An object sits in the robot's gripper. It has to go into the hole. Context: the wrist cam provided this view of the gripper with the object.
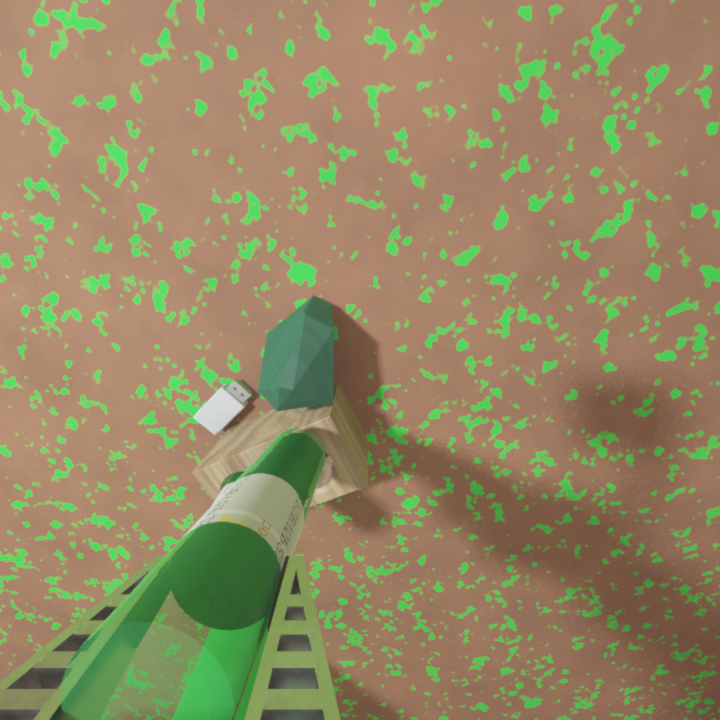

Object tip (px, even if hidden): (298, 454)
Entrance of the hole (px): (309, 471)
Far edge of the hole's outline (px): (302, 490)
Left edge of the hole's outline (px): (284, 464)
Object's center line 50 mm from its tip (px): (262, 513)
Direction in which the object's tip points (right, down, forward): [0.03, -0.07, 1.00]
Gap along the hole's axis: 12 mm
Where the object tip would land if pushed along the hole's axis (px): (303, 441)

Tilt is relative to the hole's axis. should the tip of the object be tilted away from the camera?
no

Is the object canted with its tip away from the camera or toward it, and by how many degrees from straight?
Tip away from the camera, 13.1°

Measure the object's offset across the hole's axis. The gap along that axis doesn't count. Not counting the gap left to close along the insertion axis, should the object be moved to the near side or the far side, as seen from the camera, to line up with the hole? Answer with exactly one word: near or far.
far

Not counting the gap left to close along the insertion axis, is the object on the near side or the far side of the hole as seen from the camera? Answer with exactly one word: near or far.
near

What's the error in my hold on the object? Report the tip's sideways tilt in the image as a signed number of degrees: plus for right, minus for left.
4.6°

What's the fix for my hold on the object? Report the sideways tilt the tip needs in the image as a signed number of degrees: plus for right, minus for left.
-4.6°
